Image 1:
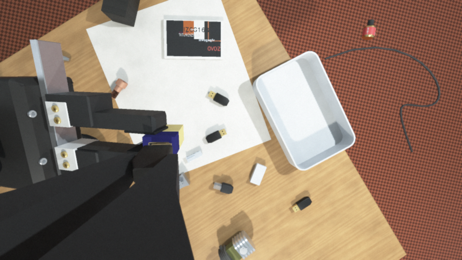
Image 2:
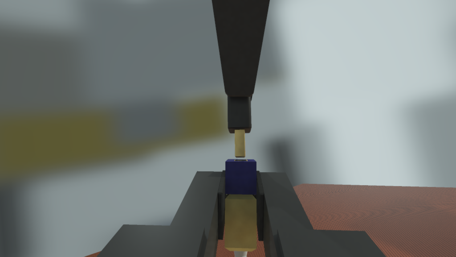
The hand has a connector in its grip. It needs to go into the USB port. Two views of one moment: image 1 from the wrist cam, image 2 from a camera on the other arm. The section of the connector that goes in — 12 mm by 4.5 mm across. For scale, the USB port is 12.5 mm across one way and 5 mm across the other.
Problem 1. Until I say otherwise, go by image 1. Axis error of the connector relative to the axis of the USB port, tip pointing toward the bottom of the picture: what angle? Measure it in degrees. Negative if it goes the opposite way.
1
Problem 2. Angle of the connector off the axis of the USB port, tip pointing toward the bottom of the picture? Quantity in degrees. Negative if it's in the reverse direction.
1
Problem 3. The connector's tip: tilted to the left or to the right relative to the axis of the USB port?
left
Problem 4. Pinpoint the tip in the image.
(162, 146)
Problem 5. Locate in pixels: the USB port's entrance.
(159, 146)
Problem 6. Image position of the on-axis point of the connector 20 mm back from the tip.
(155, 158)
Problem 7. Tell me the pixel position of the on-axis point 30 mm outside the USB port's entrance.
(143, 166)
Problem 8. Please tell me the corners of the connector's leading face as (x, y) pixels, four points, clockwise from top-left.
(151, 143), (171, 143), (172, 149), (152, 150)
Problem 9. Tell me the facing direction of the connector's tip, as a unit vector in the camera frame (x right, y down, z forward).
[-0.14, -0.24, 0.96]
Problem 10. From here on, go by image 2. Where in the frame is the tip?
(240, 157)
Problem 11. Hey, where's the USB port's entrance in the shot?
(240, 160)
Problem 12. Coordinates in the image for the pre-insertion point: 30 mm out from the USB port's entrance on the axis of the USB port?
(241, 94)
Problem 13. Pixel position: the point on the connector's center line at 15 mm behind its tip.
(239, 124)
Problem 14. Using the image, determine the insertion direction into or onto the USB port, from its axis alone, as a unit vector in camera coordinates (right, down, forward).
[-0.01, 1.00, -0.09]
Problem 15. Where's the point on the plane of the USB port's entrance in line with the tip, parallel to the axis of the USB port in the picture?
(240, 160)
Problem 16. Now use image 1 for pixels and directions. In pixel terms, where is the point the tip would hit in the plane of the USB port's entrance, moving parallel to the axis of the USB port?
(162, 146)
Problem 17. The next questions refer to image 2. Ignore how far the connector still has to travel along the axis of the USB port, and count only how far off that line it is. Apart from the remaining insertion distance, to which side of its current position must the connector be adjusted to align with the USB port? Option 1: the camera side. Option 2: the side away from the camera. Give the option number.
1
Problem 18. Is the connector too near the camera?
No
